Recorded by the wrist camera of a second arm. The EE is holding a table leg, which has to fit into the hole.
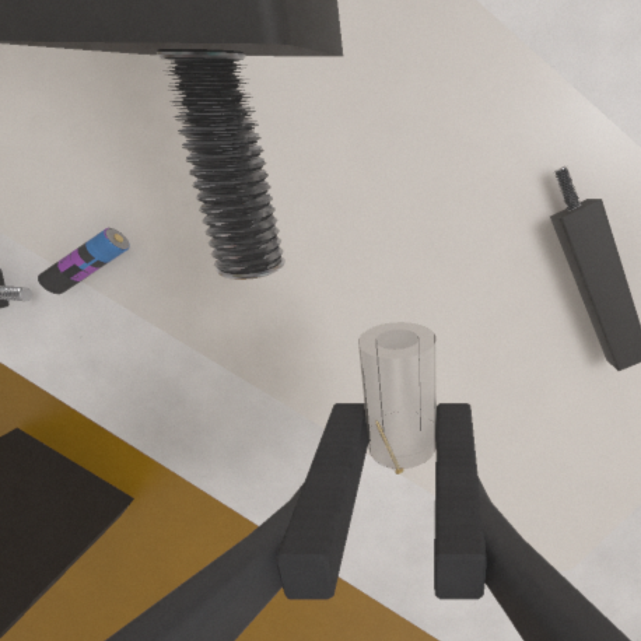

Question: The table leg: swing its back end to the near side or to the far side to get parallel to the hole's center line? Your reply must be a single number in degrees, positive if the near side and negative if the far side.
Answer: -3.2
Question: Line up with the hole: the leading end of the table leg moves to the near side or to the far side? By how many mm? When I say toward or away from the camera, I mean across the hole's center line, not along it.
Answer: far side, 20 mm
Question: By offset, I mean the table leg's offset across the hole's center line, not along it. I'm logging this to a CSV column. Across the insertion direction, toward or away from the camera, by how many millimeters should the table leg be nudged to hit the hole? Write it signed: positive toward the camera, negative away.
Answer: -20
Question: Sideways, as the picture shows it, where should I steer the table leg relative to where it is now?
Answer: Further right
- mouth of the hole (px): (397, 338)
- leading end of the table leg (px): (251, 267)
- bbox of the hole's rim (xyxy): [375, 329, 418, 349]
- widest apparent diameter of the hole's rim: 43 px
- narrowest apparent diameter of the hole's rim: 20 px
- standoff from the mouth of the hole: 23 mm
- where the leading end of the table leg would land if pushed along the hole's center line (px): (283, 415)
